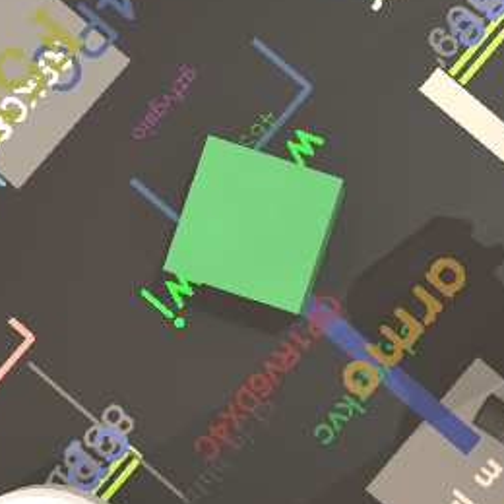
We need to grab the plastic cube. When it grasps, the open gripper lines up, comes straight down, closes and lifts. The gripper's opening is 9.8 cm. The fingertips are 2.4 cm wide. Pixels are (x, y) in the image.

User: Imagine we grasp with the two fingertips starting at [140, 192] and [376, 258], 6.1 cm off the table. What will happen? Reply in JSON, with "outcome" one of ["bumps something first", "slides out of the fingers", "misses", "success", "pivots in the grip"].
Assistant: {"outcome": "misses"}
